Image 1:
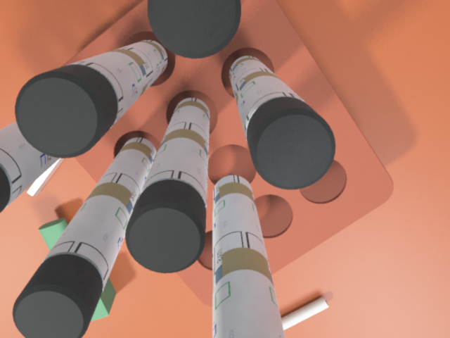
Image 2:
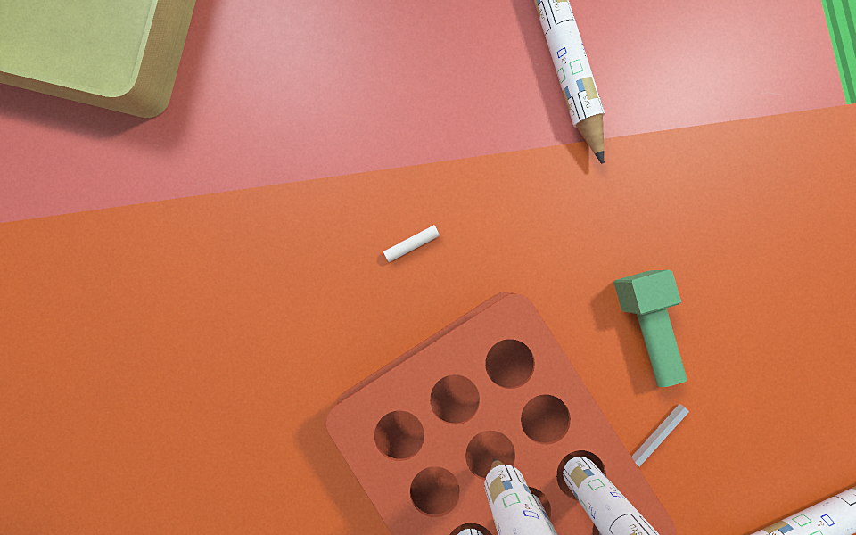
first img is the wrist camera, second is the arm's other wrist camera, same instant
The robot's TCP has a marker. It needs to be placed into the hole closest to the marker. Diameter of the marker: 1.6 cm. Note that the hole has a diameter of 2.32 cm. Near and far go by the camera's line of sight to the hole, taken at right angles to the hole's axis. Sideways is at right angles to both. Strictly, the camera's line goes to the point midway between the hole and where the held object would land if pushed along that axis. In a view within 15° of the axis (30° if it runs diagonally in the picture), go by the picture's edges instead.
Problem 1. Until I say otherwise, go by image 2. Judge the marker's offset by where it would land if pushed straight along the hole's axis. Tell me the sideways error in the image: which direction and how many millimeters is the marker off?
Right, 1 mm
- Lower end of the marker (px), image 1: (230, 174)
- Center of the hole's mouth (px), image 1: (231, 168)
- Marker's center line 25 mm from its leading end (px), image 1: (232, 195)
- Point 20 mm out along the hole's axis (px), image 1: (233, 183)
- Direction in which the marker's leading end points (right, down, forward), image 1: [-0.02, -0.32, 0.95]
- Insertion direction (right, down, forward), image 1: [-0.02, -0.32, 0.95]
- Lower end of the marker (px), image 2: (494, 460)
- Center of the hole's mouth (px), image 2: (490, 455)
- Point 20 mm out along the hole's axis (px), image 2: (497, 475)
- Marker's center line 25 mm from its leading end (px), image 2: (505, 486)
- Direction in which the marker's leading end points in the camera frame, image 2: [-0.01, 0.03, 1.00]
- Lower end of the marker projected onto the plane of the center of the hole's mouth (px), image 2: (492, 454)
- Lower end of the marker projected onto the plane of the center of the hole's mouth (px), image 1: (230, 169)
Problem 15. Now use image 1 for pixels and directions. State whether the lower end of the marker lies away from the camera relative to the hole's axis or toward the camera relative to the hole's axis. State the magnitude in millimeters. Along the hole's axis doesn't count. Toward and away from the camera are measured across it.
Away, 1 mm
